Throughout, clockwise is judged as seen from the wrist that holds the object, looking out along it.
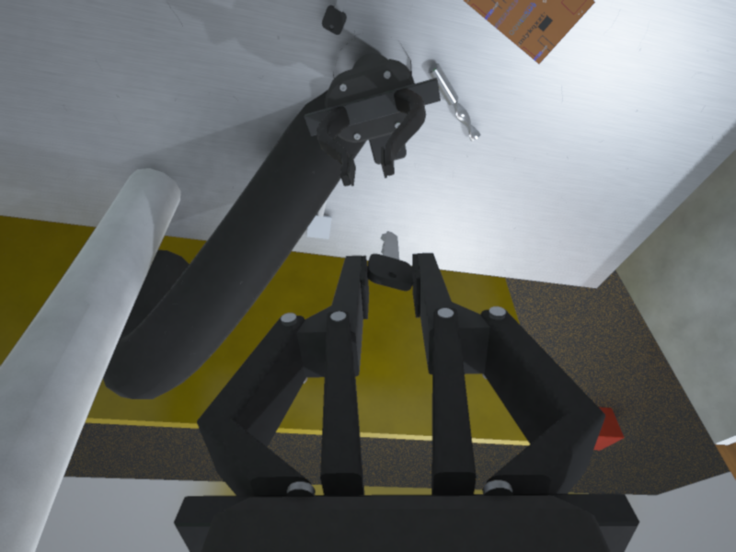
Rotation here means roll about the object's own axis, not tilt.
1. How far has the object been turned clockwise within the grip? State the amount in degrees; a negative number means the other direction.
20
